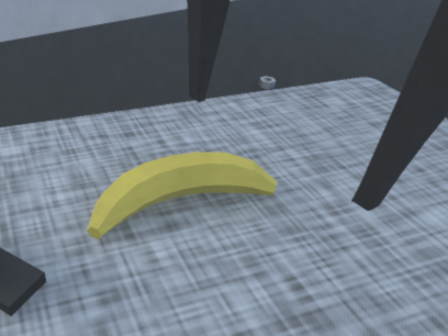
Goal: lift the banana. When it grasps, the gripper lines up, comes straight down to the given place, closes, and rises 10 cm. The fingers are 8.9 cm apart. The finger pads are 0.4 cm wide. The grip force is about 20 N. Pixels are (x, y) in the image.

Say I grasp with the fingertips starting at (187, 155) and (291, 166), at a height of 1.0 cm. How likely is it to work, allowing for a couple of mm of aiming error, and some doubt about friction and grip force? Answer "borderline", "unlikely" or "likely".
unlikely
